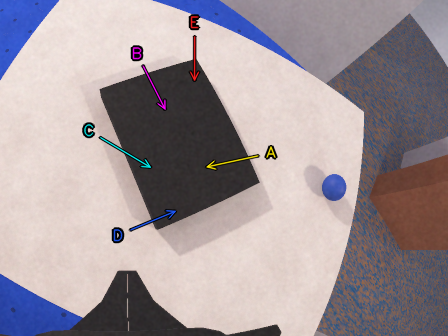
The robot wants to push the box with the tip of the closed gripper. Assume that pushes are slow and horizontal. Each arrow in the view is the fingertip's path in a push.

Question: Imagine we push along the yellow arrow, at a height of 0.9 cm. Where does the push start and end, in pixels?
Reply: From (258, 155) to (207, 166)

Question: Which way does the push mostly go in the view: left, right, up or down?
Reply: left

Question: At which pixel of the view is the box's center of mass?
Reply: (179, 137)

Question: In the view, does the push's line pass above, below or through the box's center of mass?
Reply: Below it

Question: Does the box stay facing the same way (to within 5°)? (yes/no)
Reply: no
